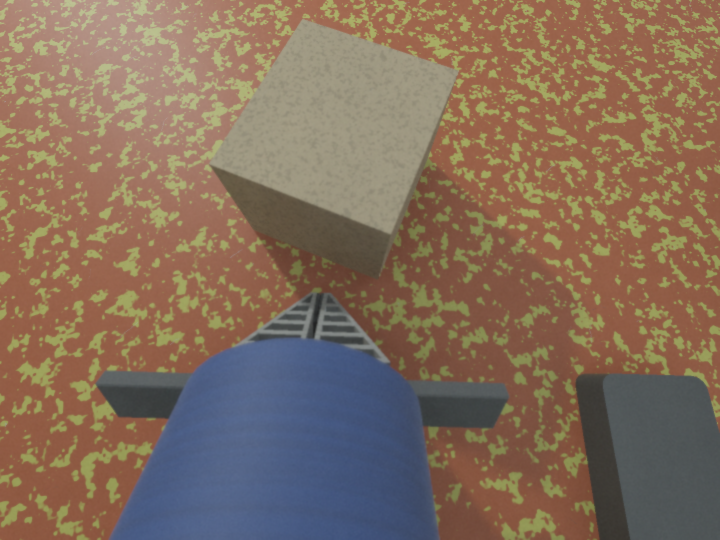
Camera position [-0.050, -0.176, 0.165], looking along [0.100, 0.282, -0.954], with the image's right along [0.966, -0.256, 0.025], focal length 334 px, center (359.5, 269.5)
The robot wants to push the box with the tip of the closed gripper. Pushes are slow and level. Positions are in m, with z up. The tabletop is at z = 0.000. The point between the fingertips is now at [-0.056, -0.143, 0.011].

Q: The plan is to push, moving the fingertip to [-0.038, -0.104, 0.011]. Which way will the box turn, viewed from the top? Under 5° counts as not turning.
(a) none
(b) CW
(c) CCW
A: a

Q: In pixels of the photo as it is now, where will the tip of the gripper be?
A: [338, 224]

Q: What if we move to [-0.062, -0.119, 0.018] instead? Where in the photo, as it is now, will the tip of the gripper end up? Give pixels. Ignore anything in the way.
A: [297, 258]
